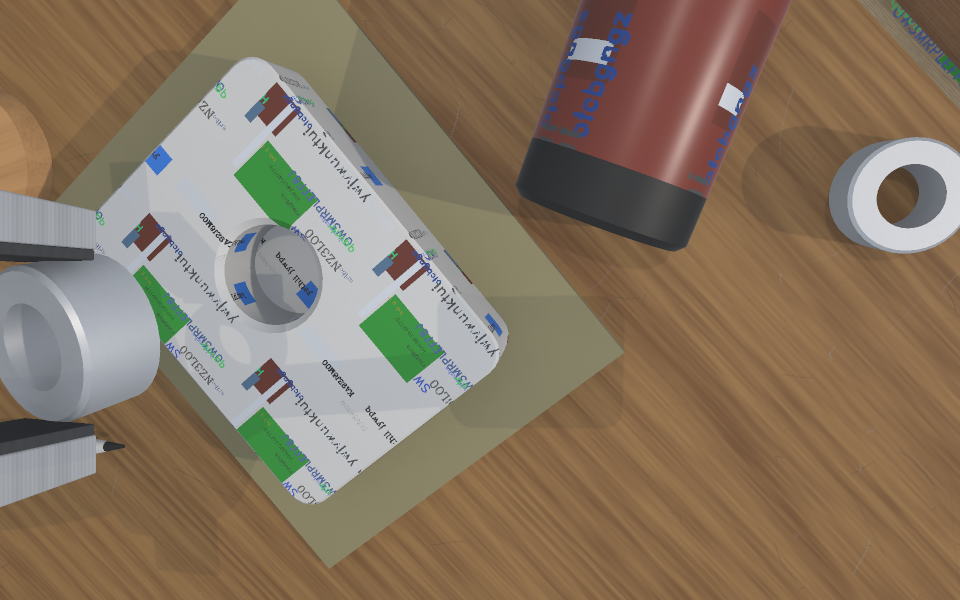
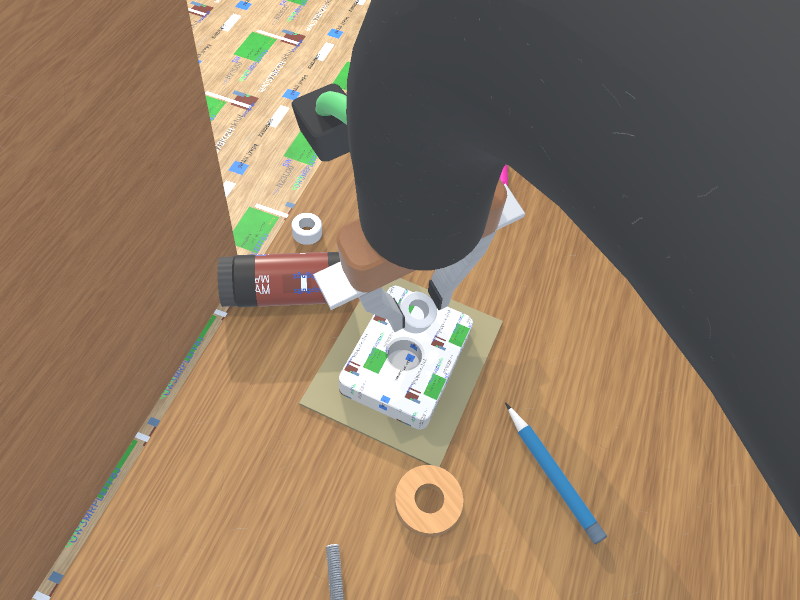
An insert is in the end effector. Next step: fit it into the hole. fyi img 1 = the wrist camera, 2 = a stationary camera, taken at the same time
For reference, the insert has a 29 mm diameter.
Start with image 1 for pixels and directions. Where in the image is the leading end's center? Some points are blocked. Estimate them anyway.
(107,327)

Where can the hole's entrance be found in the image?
(267,276)

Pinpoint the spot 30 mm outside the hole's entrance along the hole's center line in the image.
(206,293)

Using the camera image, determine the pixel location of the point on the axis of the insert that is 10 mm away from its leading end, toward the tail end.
(55,341)

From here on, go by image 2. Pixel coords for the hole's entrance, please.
(405,353)

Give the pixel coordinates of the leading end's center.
(414,315)

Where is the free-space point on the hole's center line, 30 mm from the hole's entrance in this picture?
(408,336)

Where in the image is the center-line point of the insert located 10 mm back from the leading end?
(417,311)

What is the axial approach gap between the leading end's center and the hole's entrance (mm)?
61.9

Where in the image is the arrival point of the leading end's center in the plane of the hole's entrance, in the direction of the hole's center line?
(406,354)

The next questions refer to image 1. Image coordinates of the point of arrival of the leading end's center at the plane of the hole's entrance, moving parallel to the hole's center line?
(265,280)

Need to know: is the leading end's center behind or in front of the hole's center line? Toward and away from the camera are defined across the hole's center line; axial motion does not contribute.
behind

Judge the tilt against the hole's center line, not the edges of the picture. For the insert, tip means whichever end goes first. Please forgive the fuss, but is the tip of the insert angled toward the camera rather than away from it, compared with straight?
Yes

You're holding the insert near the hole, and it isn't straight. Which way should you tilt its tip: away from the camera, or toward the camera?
away

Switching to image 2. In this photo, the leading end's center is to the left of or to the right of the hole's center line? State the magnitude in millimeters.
1.4 mm right

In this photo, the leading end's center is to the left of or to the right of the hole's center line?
right
